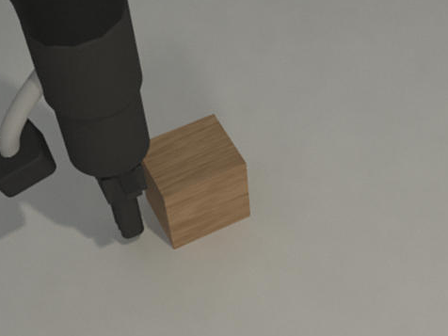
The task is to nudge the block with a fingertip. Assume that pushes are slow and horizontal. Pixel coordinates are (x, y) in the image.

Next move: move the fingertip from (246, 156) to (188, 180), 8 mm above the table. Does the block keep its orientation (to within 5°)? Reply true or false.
false
